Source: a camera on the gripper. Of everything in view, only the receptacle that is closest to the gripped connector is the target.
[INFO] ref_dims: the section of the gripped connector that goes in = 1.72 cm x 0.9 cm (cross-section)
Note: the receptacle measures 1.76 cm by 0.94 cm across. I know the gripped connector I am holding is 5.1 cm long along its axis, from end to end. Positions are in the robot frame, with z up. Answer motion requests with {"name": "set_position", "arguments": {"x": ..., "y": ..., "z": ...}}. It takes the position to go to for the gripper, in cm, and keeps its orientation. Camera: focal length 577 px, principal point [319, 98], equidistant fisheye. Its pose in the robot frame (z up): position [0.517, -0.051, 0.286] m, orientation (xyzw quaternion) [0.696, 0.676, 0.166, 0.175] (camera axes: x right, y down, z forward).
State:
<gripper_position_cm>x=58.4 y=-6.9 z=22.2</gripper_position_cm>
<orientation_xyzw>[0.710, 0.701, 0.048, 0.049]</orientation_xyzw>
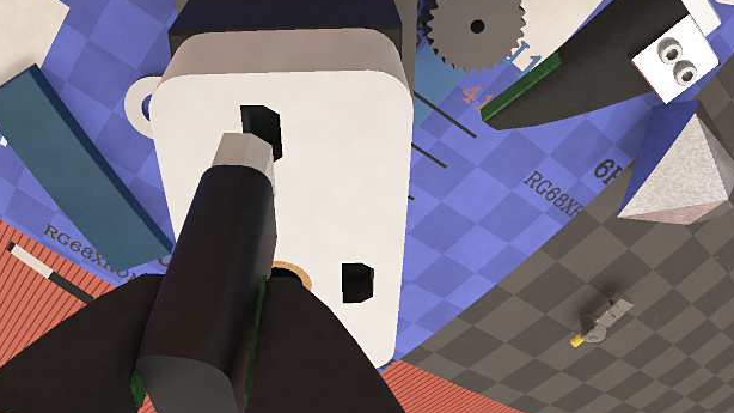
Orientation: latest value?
[0.710, 0.701, 0.048, 0.049]
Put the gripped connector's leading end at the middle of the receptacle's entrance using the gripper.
{"name": "set_position", "arguments": {"x": 59.4, "y": -7.0, "z": 19.3}}
